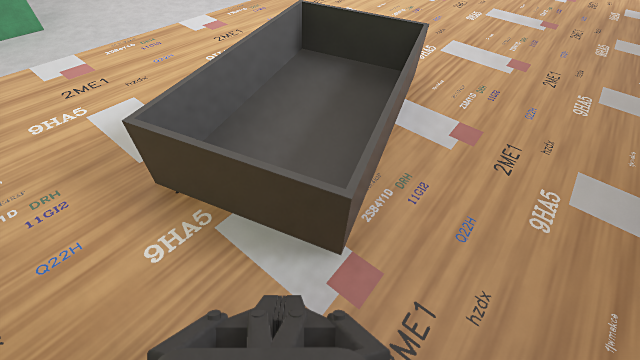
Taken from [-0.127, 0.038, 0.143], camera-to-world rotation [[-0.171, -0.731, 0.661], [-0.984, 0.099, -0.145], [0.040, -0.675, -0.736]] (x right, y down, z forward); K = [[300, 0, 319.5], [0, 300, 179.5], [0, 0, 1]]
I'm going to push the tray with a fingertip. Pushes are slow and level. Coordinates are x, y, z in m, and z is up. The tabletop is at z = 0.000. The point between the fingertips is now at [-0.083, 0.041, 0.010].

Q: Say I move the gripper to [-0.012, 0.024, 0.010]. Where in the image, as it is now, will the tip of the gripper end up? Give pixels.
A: [301, 187]

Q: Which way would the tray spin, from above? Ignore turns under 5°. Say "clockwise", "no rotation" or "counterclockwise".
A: no rotation

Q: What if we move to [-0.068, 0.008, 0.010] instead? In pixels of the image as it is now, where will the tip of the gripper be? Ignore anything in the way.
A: [349, 273]

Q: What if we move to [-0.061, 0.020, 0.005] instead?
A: [321, 267]

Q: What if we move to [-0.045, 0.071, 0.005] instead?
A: [215, 252]
